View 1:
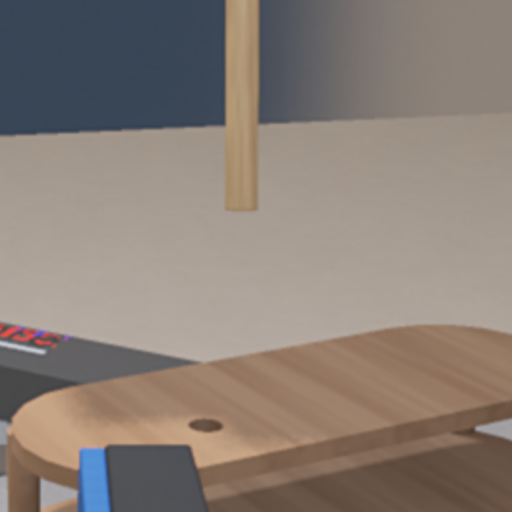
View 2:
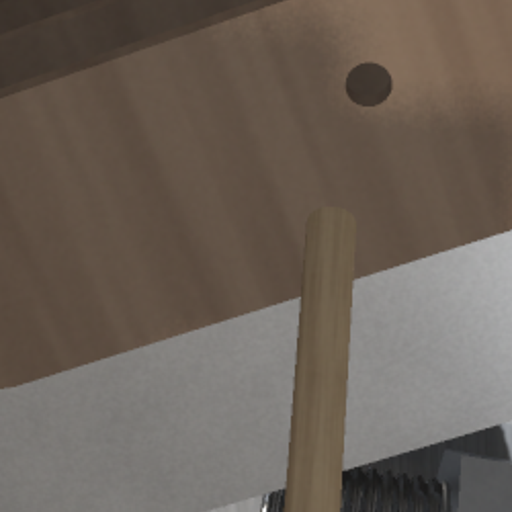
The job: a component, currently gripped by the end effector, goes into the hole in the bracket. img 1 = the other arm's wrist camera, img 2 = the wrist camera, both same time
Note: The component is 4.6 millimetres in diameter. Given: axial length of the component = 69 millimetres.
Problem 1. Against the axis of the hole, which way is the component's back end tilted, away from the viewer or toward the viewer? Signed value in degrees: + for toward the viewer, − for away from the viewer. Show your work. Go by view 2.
If it were straight, the component would be seen about 27° from end-on
It's seen about 47° from end-on
Its back end leans 47 - 27 = 20° away from the viewer, so its tip points toward the viewer
Answer: -20
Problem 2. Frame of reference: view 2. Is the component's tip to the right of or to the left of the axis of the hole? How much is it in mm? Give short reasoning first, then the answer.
Tip at (331, 223), hole at (368, 84)
Gap along the axis ≈ 32.2 mm
Pushed straight in, it lands at (325, 89)
Its miss has a component of 43.4 px to the left
Scale that way ≈ 9.32 px/mm
Offset = 43.4 / 9.32 = 4.7 mm
Answer: Left, 4.7 mm
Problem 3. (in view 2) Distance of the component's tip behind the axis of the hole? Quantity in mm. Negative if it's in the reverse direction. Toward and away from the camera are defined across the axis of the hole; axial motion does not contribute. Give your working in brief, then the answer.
View 2: tip at (331, 223), hole at (368, 84)
View 1: tip at (241, 210), hole at (205, 425)
Let g be the gap along the axis, d the offset away from view 2's camera, and s the offset to the right in view 2
s ≈ -4.7 mm
In view 2 it looks 12.4 mm out along the axis: 0.38 g + 0.92 d + 0.03 s = 12.4
In view 1 it looks 30.3 mm out along the axis: 0.92 g + 0.37 d - 0.12 s = 30.3
Solving: g = 32.2 mm, d = 0.3 mm
Answer: +0.3
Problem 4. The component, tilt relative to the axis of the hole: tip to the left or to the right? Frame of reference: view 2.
Right
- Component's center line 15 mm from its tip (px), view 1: (242, 105)
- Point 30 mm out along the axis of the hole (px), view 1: (209, 227)
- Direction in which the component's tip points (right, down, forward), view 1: [-0.02, 0.99, -0.13]
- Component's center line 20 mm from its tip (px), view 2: (320, 392)
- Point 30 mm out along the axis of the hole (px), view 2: (380, 208)
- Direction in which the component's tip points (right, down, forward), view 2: [0.06, -0.77, 0.63]
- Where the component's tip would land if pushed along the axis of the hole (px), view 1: (236, 422)
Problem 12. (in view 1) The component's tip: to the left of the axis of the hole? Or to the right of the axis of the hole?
Right
